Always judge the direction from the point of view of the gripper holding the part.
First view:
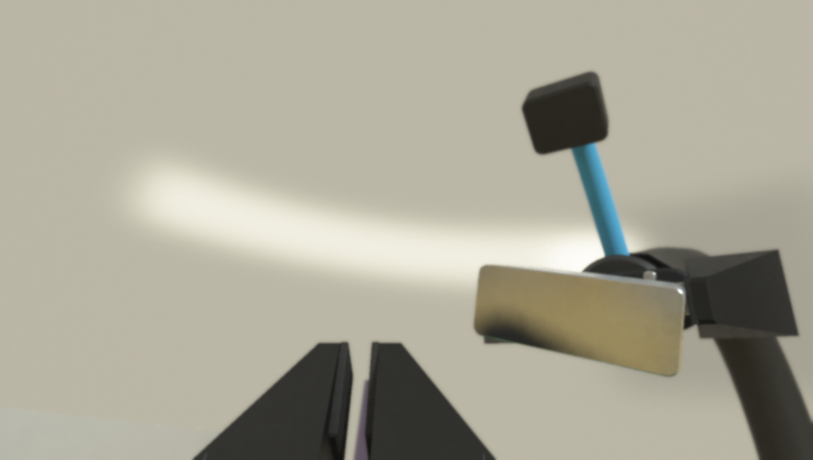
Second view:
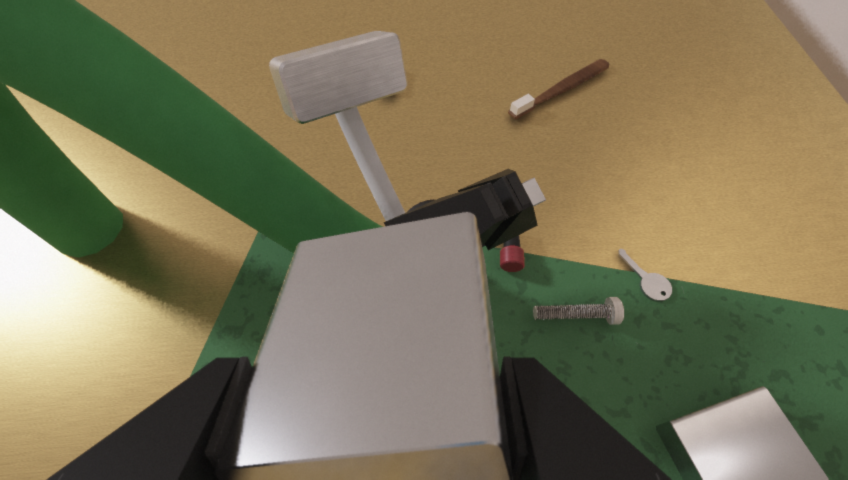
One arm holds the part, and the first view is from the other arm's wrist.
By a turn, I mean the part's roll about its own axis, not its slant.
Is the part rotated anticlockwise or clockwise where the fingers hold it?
Anticlockwise
